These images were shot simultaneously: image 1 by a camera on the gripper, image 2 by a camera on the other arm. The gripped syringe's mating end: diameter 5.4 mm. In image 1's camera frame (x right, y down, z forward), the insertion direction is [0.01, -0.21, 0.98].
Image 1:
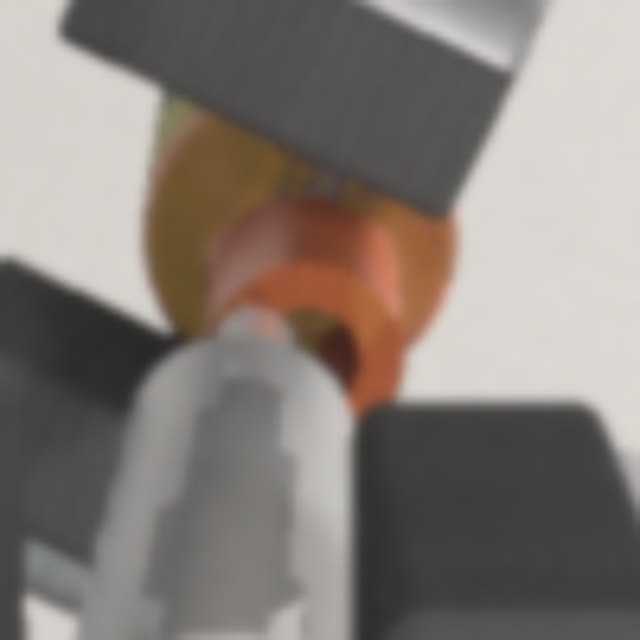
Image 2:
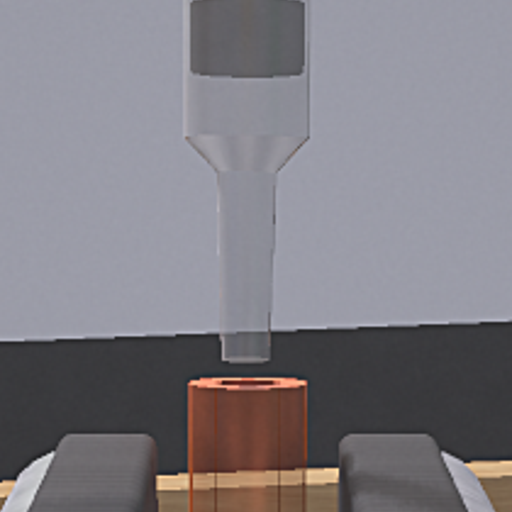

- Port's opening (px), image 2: (247, 382)
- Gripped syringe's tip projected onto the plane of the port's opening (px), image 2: (245, 386)
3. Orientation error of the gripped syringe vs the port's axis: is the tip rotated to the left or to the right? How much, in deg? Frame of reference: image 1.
2 degrees right
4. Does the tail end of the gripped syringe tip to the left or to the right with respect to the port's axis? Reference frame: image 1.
Left
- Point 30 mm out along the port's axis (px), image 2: (247, 57)
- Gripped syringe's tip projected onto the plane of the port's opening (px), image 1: (255, 335)
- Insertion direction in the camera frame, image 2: [0.00, 1.00, 0.08]
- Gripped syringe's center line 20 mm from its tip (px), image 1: (241, 447)
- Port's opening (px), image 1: (305, 361)
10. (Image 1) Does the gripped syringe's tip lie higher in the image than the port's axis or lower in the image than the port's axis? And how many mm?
1.5 mm higher
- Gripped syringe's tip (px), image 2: (245, 359)
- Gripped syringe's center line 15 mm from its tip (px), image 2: (246, 194)
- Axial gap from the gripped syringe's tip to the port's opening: 2.4 mm
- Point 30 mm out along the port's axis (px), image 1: (312, 526)
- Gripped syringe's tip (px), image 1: (254, 346)
